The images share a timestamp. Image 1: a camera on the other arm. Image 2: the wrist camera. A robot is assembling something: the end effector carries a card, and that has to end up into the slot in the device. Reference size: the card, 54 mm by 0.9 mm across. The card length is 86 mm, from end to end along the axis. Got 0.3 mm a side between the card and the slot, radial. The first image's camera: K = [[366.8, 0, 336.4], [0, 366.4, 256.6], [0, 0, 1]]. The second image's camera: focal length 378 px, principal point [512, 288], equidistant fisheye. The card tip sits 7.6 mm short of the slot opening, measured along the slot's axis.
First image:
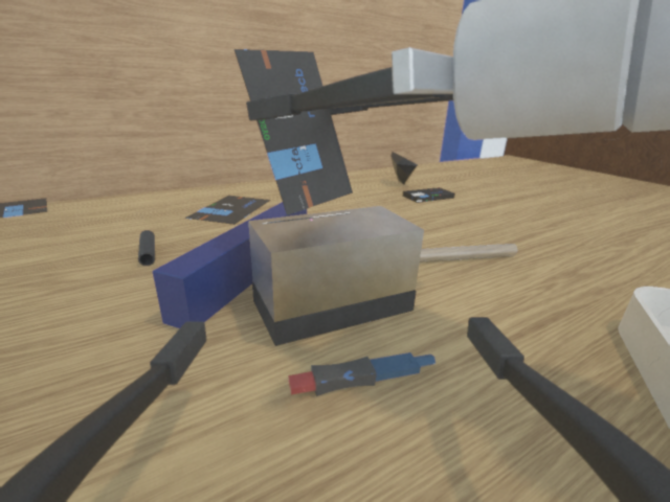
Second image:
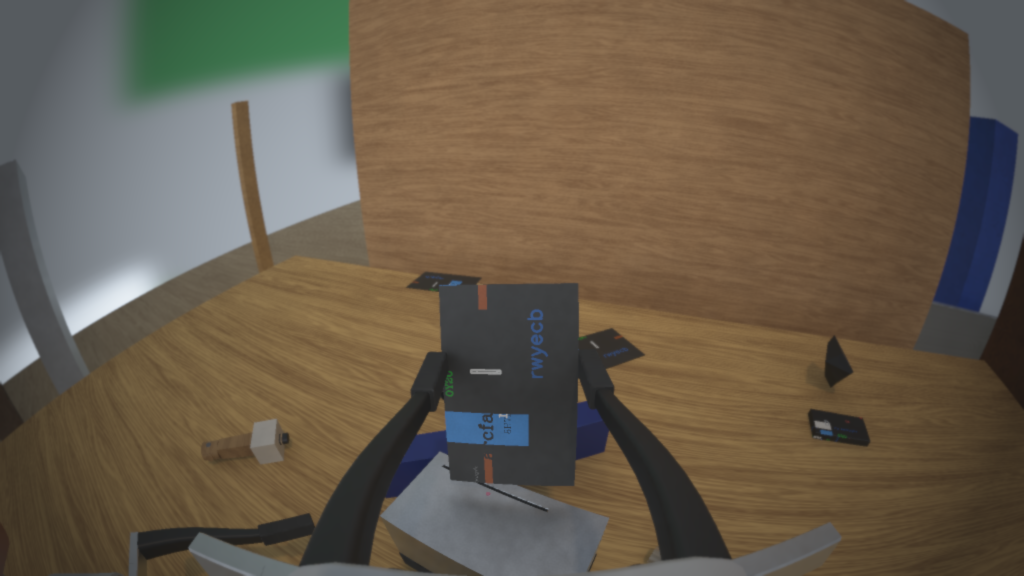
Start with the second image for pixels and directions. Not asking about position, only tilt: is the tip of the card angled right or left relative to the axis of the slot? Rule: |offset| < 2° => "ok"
ok
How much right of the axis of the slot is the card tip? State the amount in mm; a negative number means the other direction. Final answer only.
8.4
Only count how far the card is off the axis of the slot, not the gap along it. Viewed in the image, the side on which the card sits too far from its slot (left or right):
Right
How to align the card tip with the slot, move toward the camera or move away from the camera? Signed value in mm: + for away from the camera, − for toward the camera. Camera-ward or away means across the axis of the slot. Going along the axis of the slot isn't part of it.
3.7
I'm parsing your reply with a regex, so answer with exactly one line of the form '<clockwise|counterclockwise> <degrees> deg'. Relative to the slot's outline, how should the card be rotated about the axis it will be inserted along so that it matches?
clockwise 21.2 deg
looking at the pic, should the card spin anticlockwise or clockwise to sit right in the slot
clockwise
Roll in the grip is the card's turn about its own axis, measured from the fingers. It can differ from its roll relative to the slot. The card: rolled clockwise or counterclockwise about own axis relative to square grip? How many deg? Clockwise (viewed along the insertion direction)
clockwise, 7.1°
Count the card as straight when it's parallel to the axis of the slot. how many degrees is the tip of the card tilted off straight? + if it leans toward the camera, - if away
+22.8°
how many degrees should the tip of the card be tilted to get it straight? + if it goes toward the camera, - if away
-22.8°
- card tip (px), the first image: [322, 203]
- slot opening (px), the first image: [308, 217]
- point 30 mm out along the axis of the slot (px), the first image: [308, 166]
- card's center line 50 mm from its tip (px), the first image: [297, 117]
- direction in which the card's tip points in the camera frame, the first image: [0.28, 0.94, 0.19]
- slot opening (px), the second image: [492, 488]
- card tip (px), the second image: [511, 484]
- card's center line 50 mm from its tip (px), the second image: [508, 375]
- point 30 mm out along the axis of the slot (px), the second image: [488, 446]
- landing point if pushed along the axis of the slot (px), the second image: [511, 493]
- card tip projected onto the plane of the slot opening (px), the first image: [322, 215]
